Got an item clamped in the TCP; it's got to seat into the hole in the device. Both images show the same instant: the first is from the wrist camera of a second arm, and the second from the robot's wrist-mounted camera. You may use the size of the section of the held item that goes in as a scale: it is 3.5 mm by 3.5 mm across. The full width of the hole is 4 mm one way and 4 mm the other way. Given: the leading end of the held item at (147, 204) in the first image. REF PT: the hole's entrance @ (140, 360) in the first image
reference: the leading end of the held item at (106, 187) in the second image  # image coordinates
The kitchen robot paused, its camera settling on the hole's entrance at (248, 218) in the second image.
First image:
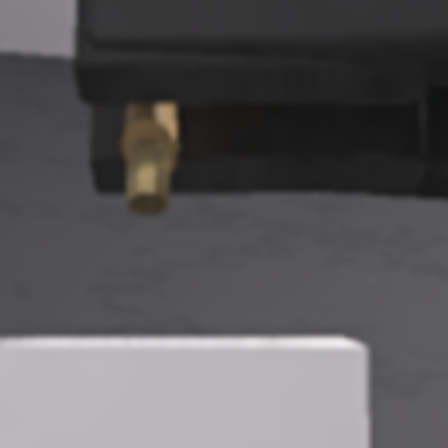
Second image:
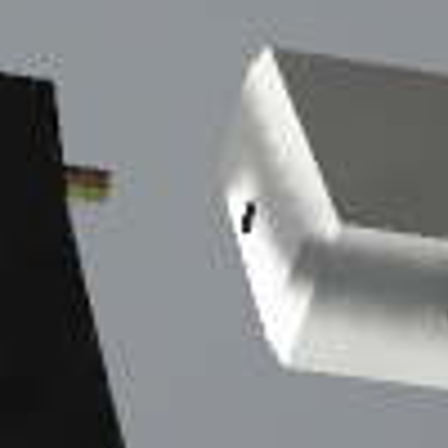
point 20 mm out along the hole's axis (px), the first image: (147, 162)
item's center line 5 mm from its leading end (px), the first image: (149, 156)
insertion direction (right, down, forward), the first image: [0.00, 0.91, -0.42]
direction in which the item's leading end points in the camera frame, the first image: [0.00, 0.91, -0.42]
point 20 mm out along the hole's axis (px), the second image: (73, 193)
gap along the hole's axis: 16.6 mm
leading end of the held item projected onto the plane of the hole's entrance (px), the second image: (251, 208)
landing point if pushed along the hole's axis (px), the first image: (141, 369)
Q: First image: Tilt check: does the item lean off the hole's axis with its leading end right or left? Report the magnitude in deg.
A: 0°
